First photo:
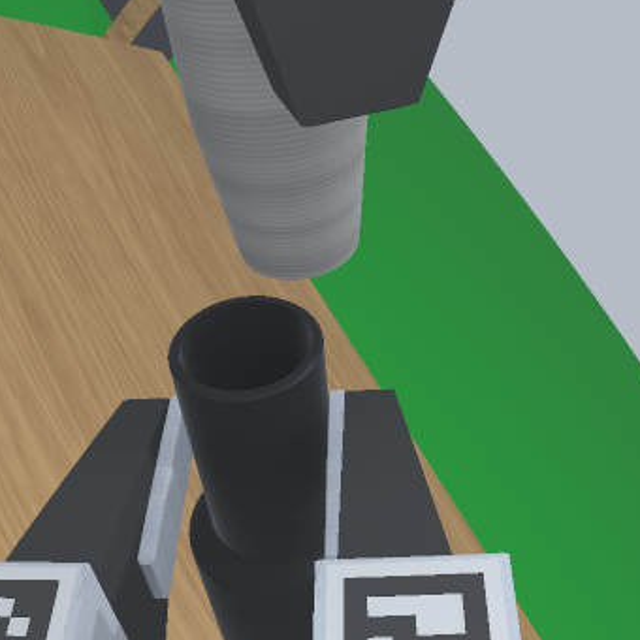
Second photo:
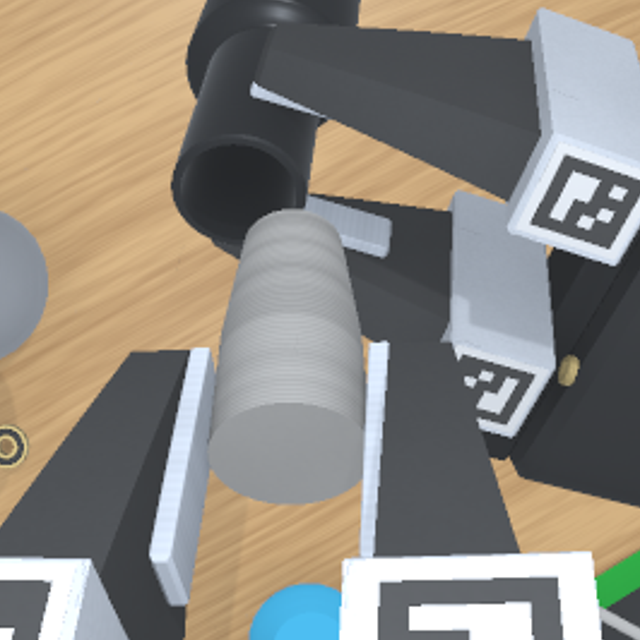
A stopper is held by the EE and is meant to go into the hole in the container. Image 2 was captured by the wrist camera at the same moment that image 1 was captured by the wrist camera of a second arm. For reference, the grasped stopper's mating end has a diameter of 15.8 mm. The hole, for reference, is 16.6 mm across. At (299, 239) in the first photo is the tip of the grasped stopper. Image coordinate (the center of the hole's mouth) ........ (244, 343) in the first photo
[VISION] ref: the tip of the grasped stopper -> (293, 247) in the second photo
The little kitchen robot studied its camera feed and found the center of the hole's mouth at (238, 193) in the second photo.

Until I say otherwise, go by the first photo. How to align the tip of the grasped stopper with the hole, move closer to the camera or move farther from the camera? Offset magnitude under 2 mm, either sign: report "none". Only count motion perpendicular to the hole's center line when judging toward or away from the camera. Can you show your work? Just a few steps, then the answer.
The first photo: tip at (299, 239), hole at (244, 343)
The second photo: tip at (293, 247), hole at (238, 193)
Let g be the gap along the axis, d the offset away from the first photo's camera, and s the offset to the right in the first photo
s ≈ 7.5 mm
In the first photo it looks 9.2 mm out along the axis: 0.76 g + 0.65 d - 0.03 s = 9.2
In the second photo it looks 8.0 mm across the axis (right is positive): -0.99 d - 0.12 s = 8.0
Solving: g = 20.1 mm, d = -9.0 mm
So: Farther

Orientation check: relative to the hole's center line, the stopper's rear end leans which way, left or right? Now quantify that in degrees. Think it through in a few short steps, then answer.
Tip at (299, 239)
10 mm back along its center line: (286, 157)
If it were straight, that would be at (290, 152)
The difference has a component of 4.6 px left
At about 10.85 px/mm, that's 4.6 / 10.85 = 0.4 mm
Its rear end leans asin(0.4 / 10) = 2° that way, so its tip points right
So: 2° left

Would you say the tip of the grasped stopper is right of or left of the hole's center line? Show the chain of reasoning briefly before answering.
Tip at (299, 239), hole at (244, 343)
Gap along the axis ≈ 20.3 mm
Pushed straight in, it lands at (314, 384)
Its miss has a component of 62.8 px right
Scale that way ≈ 8.38 px/mm
Offset = 62.8 / 8.38 = 7.5 mm
So: Right

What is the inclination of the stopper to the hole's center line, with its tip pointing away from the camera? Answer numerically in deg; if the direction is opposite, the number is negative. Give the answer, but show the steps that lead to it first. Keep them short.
If it were straight, the stopper would be seen about 55° from end-on
It's seen about 51° from end-on
Its rear end leans 55 - 51 = 4° closer to the camera, so its tip points farther from the camera
So: 4

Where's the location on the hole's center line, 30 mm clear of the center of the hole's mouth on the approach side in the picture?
(208, 124)

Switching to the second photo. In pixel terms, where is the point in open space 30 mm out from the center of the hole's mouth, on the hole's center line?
(206, 336)

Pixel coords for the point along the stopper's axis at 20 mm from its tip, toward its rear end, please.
(290, 366)

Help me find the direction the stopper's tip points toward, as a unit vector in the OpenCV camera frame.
[-0.08, -0.73, 0.68]

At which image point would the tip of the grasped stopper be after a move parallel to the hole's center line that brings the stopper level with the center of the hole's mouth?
(306, 157)

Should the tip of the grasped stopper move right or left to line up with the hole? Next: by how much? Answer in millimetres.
8.4 mm left
